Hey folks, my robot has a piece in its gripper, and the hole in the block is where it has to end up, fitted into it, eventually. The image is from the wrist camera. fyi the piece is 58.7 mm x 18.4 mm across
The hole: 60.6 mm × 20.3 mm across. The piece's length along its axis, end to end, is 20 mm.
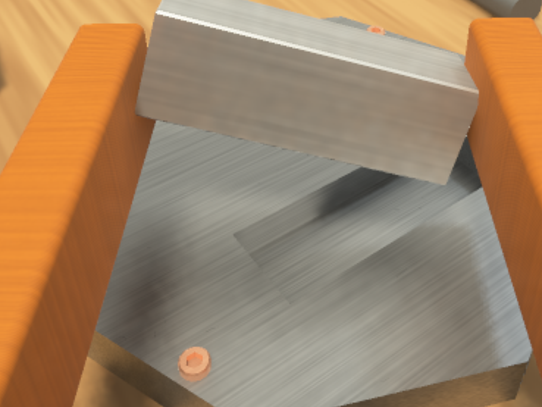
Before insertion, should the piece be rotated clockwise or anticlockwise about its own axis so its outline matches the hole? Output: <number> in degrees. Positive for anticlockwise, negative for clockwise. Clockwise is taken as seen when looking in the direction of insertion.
36
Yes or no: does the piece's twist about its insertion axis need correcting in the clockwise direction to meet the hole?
No
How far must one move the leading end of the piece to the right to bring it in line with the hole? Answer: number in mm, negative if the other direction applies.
18.1
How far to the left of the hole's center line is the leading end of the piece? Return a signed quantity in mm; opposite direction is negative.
18.1
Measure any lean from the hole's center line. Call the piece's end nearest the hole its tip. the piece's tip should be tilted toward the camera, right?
no
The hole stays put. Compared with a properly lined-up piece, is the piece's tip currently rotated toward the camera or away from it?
The tip is rotated 14° toward the camera.
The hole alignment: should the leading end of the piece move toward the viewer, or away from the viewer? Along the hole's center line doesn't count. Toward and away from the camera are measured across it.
away
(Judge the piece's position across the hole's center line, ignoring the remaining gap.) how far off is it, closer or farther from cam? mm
closer, 2.4 mm
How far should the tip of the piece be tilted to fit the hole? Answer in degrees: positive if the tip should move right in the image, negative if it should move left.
+14°
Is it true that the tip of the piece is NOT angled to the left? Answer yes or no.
no
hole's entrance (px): (379, 200)
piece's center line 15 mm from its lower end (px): (314, 59)
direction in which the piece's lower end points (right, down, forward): [-0.27, 0.89, 0.36]
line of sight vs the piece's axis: 63°
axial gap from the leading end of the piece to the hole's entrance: 20.6 mm
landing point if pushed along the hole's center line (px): (293, 203)
